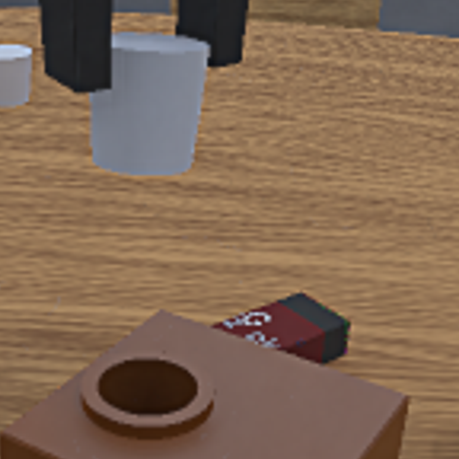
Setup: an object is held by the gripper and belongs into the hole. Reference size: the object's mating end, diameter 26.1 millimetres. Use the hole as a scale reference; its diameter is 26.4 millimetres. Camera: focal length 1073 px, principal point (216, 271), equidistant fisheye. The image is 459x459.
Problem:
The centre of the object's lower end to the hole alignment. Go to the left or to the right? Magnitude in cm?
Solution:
right, 0.31 cm

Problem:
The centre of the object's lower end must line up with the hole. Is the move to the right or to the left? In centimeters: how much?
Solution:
right, 0.31 cm

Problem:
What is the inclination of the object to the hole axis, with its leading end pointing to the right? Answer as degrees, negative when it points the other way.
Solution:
-2

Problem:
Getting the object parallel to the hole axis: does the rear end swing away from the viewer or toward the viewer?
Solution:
toward

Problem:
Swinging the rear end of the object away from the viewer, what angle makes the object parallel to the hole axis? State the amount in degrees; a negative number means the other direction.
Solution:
-8

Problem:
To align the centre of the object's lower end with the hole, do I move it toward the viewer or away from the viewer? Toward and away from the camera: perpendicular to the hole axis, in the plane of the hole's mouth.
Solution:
toward

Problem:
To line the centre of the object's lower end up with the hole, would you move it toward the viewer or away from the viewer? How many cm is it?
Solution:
toward, 0.54 cm
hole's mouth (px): (147, 386)
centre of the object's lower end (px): (141, 162)
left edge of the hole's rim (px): (97, 384)
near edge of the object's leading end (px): (141, 175)
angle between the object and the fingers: 9 degrees
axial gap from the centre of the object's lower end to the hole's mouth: 6.03 cm
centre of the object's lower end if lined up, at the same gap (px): (154, 171)
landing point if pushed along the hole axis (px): (136, 374)
